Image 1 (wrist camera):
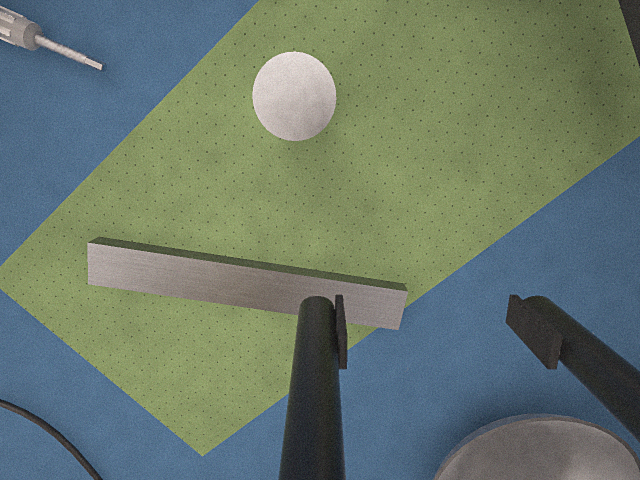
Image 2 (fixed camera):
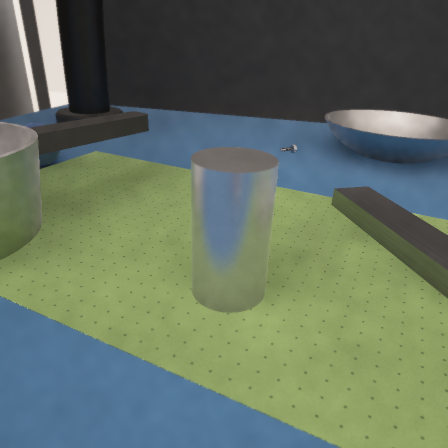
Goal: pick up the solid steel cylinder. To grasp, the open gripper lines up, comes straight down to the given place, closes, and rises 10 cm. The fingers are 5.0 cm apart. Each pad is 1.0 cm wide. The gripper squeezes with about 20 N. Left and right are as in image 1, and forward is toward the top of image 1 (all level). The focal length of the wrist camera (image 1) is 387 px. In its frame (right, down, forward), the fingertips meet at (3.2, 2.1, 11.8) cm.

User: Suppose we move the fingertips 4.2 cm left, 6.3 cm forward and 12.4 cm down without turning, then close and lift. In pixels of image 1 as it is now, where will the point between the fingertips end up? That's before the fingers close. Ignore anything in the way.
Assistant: (303, 104)

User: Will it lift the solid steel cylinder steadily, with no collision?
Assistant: Yes

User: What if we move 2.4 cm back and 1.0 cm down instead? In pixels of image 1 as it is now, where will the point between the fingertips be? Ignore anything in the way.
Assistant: (411, 357)

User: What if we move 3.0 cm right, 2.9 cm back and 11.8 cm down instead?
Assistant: (420, 260)

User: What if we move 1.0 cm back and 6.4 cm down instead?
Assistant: (388, 264)

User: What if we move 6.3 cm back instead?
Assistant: (410, 468)
